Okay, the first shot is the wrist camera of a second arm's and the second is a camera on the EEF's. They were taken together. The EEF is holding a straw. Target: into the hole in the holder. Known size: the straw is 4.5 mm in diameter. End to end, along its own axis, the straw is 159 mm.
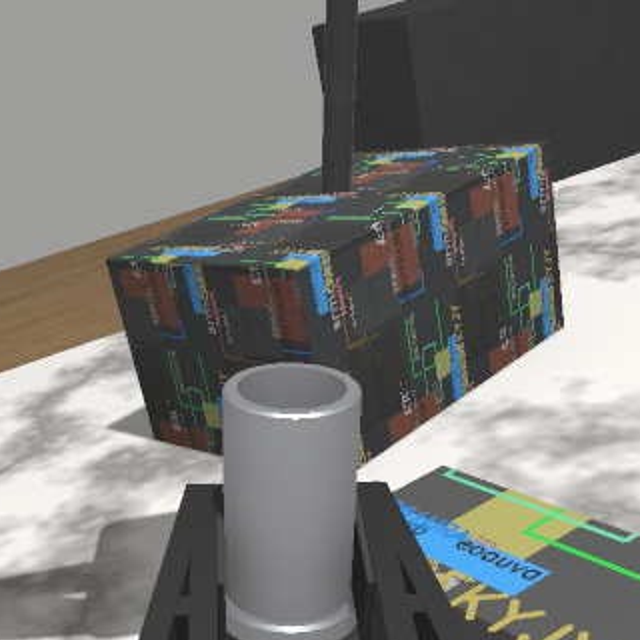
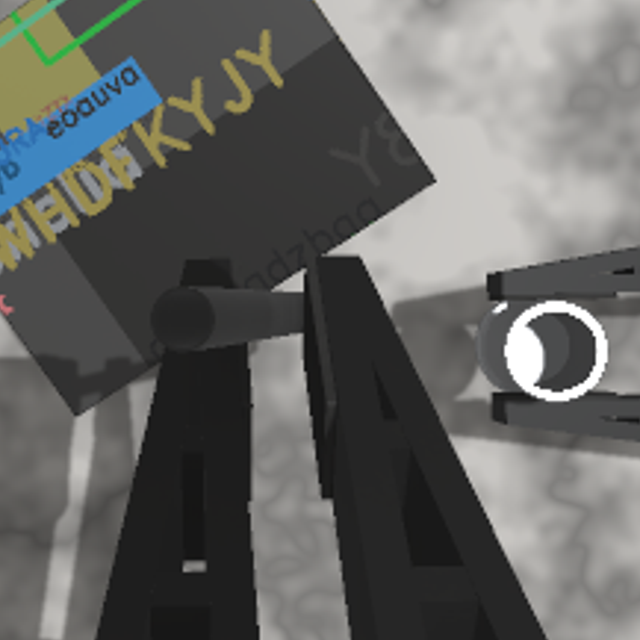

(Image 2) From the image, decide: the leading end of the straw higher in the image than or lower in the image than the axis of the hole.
higher
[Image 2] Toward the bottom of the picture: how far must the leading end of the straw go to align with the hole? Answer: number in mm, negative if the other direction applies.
7.6
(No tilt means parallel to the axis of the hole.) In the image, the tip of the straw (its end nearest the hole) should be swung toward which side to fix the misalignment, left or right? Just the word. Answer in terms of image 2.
left
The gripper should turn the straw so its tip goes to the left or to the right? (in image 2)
So the tip goes to the left.
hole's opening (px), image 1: (291, 387)
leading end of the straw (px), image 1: (335, 191)
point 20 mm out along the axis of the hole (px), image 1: (295, 235)
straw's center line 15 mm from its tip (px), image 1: (339, 85)
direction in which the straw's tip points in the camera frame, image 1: [0.01, 0.93, 0.36]
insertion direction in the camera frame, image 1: [0.02, 0.89, 0.46]
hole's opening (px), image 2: (556, 351)
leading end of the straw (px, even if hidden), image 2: (370, 308)
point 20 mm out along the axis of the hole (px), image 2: (575, 355)
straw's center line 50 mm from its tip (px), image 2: (341, 310)
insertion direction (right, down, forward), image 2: [0.12, 0.02, 0.99]
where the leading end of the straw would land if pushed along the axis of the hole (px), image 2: (367, 308)
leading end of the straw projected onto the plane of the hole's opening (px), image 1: (331, 306)
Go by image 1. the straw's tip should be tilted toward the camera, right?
no
